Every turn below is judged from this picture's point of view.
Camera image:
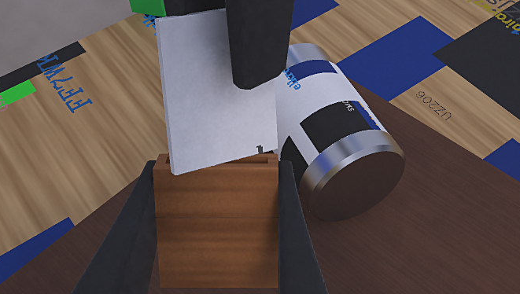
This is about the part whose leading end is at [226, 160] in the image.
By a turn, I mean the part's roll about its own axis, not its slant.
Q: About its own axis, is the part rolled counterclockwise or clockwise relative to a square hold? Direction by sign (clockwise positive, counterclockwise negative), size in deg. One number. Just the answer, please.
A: 30
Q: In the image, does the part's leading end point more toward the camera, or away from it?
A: away
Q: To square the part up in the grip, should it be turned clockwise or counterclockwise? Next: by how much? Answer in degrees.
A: counterclockwise, 30°
